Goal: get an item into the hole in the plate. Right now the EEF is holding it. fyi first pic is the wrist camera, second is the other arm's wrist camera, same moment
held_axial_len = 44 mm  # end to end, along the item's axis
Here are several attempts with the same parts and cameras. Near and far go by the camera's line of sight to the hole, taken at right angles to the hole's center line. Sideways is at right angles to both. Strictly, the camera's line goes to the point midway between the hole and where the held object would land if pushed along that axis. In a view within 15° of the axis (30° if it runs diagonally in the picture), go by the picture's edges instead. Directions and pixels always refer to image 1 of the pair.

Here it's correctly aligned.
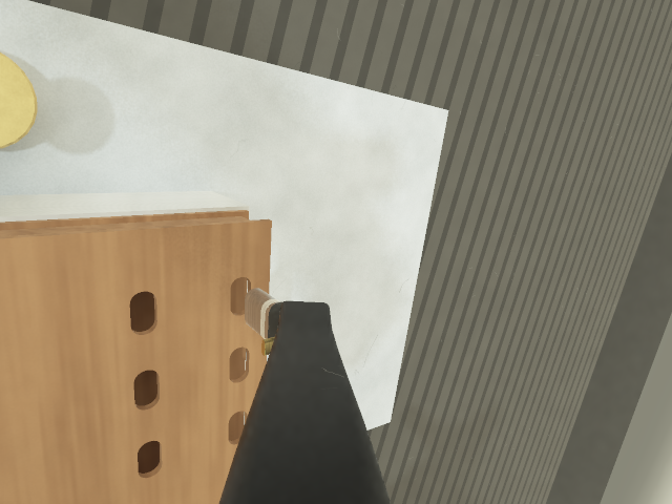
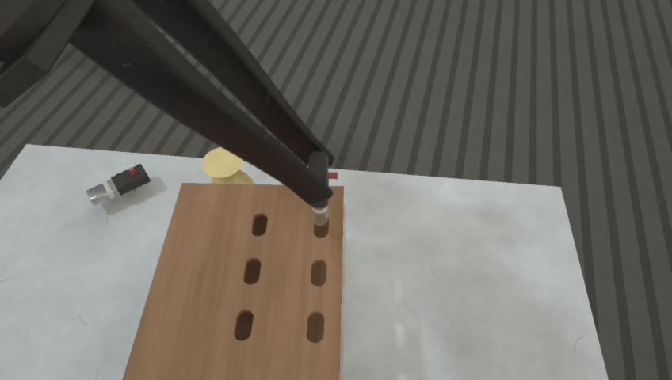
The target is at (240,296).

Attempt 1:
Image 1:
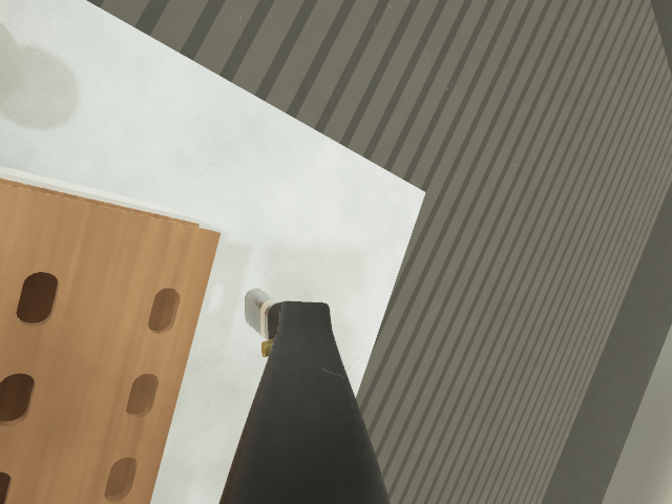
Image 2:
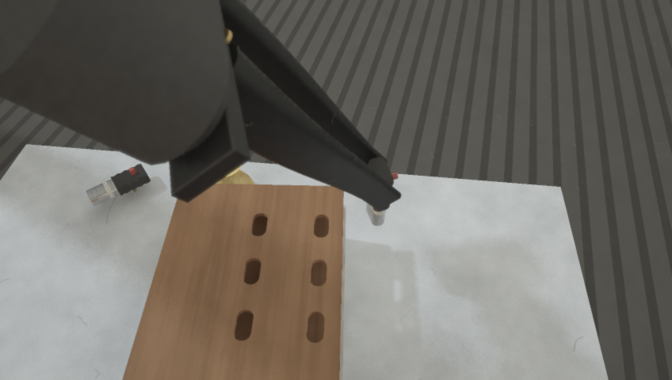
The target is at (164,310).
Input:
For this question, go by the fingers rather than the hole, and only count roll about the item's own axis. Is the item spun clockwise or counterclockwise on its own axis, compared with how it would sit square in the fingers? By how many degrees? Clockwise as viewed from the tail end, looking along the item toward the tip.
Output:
Counterclockwise, 3°
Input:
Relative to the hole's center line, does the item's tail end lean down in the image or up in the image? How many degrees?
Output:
Down, 3°
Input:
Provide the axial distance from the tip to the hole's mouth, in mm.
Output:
3.4 mm
